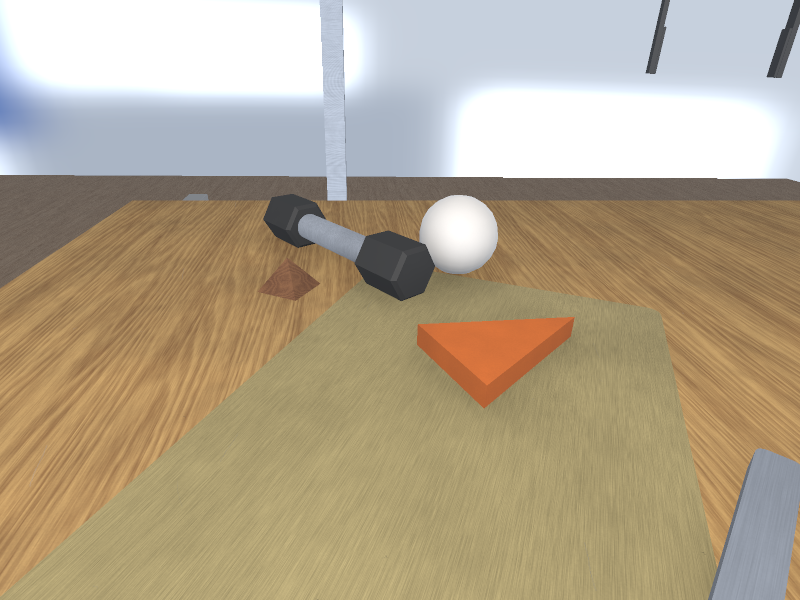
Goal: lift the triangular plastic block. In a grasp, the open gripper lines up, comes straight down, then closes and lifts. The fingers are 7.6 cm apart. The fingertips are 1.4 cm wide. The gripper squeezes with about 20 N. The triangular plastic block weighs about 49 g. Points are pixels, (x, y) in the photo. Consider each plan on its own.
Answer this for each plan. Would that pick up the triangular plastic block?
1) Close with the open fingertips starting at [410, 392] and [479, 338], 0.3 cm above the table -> No.
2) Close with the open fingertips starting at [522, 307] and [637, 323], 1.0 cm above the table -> No.
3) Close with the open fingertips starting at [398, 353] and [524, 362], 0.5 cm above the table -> No.
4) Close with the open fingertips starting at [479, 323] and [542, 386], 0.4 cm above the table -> Yes.
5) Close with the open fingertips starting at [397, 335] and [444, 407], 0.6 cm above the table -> No.
